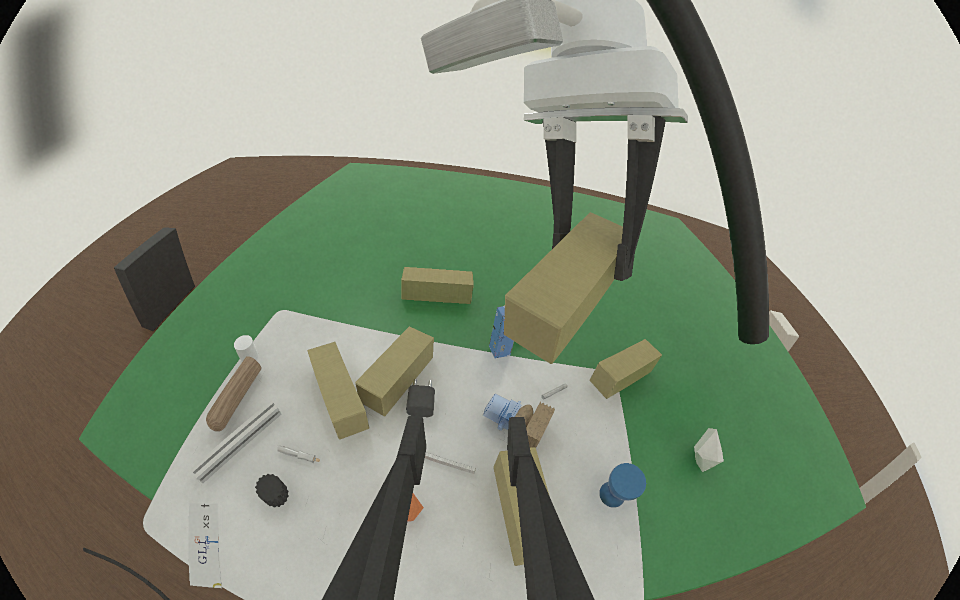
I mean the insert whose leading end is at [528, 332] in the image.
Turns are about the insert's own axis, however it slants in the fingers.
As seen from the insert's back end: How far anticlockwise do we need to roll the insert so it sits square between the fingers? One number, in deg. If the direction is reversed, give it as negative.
-18
